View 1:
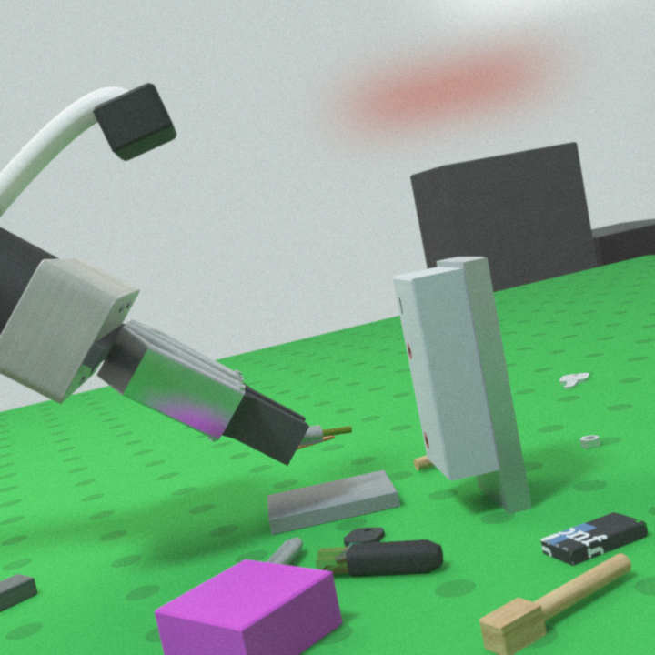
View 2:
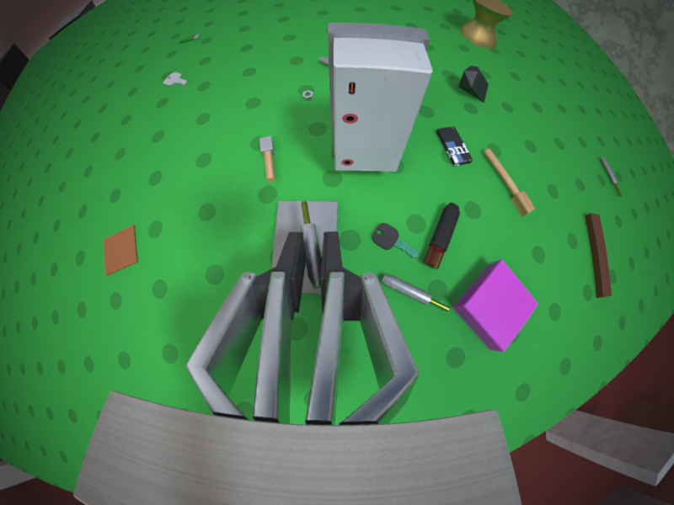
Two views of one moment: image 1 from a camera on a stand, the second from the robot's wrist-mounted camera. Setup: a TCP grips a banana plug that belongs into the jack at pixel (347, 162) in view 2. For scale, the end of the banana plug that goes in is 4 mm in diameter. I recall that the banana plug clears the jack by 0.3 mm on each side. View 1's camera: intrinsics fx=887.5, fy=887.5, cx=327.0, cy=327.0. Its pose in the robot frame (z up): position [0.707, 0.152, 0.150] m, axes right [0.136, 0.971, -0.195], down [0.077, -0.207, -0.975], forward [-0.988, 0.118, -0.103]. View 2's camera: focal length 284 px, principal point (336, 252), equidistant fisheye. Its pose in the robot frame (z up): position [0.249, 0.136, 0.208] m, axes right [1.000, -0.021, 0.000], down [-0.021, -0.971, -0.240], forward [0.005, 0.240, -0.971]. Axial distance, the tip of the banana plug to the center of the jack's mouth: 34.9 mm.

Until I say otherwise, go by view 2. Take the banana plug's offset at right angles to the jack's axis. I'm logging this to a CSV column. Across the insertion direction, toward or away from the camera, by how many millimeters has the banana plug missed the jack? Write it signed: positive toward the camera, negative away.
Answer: 7.1

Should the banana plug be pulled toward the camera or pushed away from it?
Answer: pushed

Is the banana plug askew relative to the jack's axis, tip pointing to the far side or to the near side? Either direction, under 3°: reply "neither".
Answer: Far side

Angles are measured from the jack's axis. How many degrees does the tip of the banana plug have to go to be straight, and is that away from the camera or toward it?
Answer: 7°, toward the camera

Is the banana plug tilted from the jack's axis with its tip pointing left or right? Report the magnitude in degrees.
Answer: Left, 11°

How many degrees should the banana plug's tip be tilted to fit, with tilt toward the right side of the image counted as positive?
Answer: 11°
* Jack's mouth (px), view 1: (426, 440)
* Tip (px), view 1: (351, 429)
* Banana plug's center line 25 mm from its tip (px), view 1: (308, 435)
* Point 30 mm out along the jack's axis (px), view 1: (371, 453)
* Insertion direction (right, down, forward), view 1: [0.97, -0.21, 0.10]
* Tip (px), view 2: (304, 202)
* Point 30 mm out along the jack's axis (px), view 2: (348, 200)
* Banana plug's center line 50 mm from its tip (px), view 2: (316, 276)
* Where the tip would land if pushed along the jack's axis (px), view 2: (306, 156)
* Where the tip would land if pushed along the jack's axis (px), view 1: (412, 415)

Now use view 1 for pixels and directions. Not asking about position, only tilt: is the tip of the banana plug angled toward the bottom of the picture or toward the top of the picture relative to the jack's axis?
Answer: Down

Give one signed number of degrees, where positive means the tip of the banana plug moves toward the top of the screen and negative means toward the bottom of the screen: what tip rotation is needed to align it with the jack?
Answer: 4

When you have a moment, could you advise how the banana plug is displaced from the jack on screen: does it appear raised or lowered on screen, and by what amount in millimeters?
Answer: Raised, 14.7 mm

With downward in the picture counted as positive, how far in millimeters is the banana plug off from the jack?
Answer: -14.7 mm
